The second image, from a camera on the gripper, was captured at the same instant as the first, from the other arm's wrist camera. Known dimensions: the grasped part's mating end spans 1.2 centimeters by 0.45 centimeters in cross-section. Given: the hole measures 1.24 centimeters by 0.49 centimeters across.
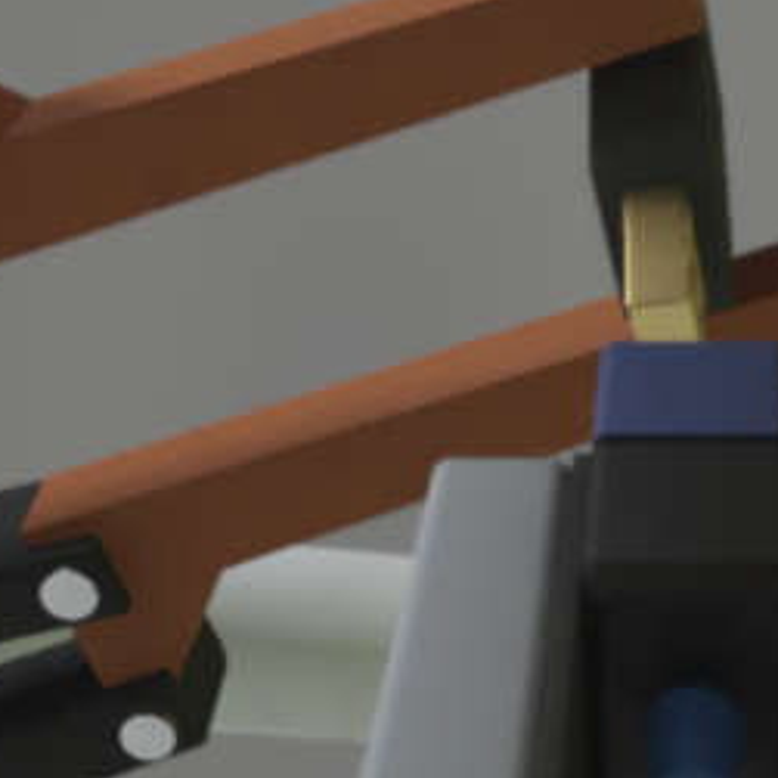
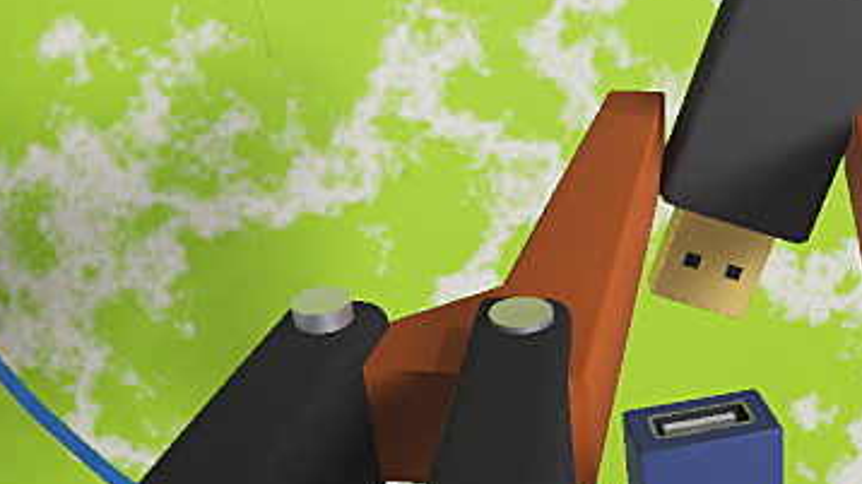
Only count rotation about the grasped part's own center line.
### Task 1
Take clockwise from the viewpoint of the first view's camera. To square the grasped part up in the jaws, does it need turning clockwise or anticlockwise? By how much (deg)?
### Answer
Anticlockwise, 11 degrees

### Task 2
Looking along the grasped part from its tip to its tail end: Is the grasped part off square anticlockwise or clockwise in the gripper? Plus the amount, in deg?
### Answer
Clockwise, 11 degrees
